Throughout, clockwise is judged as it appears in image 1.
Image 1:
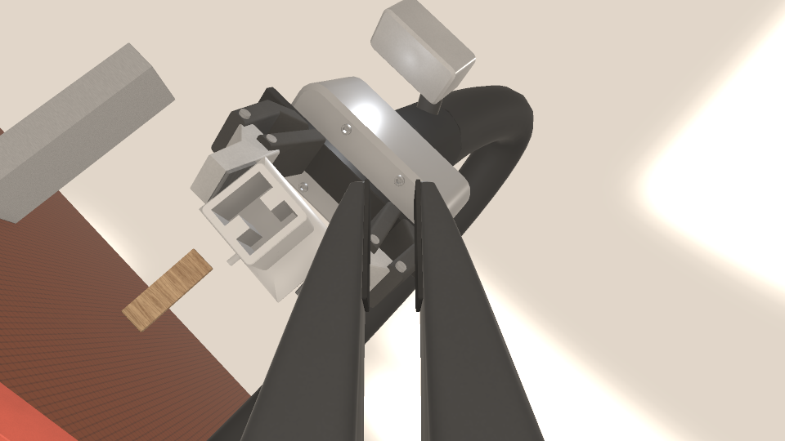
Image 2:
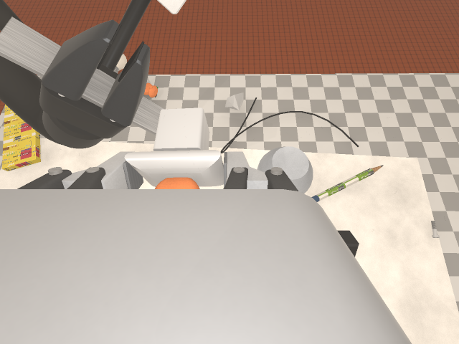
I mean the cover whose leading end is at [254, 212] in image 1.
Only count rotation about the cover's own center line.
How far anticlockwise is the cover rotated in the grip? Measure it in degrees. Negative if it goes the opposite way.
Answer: -4

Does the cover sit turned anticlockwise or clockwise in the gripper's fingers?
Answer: Clockwise
